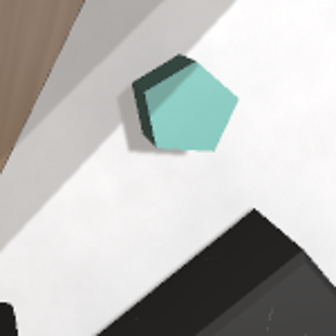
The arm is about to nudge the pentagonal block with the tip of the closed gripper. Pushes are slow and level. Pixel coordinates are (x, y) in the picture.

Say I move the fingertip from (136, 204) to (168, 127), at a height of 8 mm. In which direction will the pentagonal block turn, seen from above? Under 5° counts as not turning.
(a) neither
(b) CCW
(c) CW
a
